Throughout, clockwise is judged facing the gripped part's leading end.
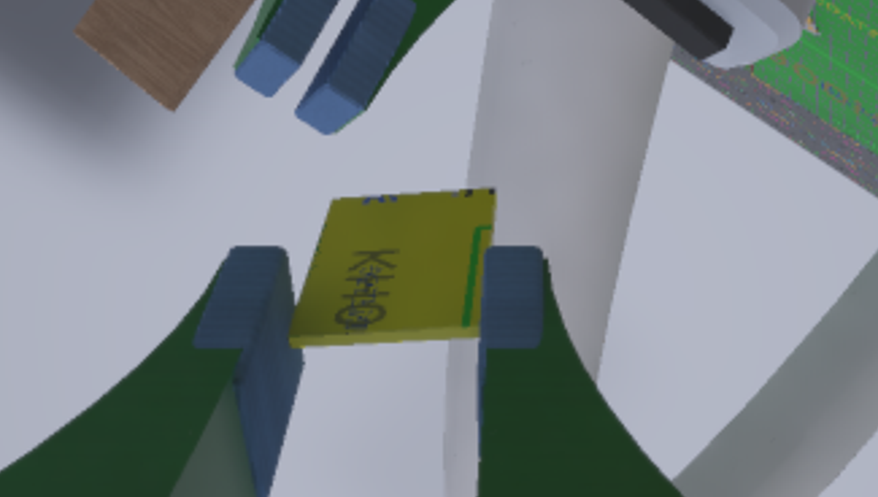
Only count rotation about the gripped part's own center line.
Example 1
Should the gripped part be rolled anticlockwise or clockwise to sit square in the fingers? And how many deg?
5.7° anticlockwise
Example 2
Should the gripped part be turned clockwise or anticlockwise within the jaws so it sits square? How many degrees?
5.7° anticlockwise
